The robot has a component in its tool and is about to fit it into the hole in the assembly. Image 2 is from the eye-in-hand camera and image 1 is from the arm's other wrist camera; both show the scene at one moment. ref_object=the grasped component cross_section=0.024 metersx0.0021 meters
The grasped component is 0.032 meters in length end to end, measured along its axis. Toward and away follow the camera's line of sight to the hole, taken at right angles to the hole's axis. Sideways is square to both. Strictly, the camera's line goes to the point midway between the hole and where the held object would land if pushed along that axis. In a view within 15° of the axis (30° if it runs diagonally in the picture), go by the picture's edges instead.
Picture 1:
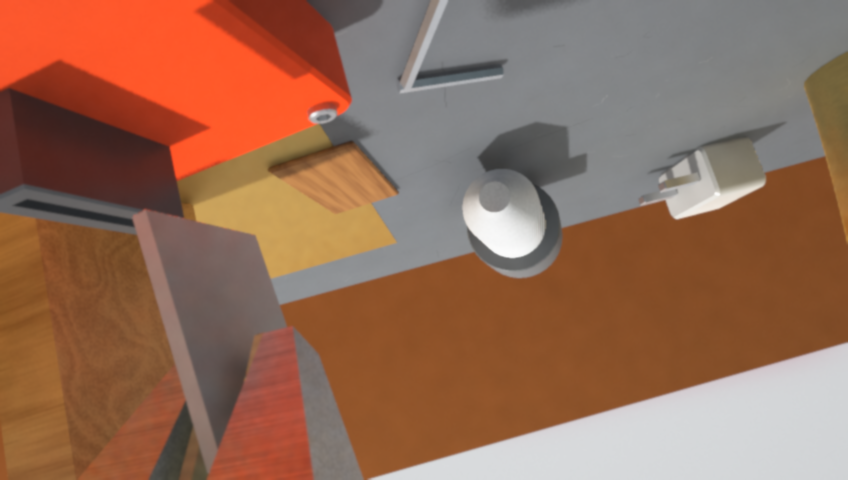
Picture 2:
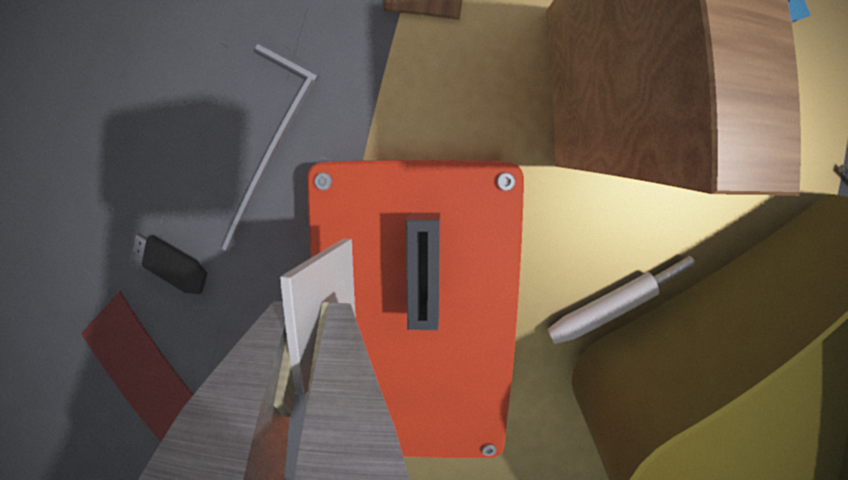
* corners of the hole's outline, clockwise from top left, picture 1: [11, 205], [27, 198], [158, 224], [145, 229]
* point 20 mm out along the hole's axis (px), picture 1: [116, 347]
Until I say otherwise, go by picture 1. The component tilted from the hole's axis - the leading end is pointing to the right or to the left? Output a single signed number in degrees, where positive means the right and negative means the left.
-5.0
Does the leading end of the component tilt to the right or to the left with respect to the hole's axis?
left
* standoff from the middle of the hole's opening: 8 mm
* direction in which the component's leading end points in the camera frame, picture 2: [0.18, -0.21, 0.96]
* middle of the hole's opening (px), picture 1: [93, 216]
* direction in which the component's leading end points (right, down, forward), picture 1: [-0.37, -0.90, 0.24]
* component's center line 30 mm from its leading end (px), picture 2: [296, 335]
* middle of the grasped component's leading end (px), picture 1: [201, 226]
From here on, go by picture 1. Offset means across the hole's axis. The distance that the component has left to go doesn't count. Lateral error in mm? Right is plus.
14 mm
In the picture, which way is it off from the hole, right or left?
right
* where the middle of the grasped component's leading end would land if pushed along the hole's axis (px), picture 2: [356, 276]
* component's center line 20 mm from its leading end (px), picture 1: [244, 361]
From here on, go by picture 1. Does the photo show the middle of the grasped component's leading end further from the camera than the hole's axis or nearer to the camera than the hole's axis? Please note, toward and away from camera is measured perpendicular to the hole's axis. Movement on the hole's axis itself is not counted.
nearer
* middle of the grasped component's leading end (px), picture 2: [350, 285]
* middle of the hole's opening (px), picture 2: [422, 277]
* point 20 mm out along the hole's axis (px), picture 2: [416, 304]
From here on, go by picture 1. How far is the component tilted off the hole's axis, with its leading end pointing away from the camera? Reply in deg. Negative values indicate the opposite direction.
4.9
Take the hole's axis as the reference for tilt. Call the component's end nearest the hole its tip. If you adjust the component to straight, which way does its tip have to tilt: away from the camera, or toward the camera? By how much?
Toward the camera, 4.9 degrees
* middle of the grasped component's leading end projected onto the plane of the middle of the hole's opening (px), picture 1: [190, 175]
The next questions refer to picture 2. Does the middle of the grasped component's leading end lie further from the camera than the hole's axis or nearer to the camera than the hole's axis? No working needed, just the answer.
further
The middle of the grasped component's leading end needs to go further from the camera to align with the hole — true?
no
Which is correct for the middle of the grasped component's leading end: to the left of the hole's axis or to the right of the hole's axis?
left
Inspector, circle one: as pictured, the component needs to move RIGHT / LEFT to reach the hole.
Right
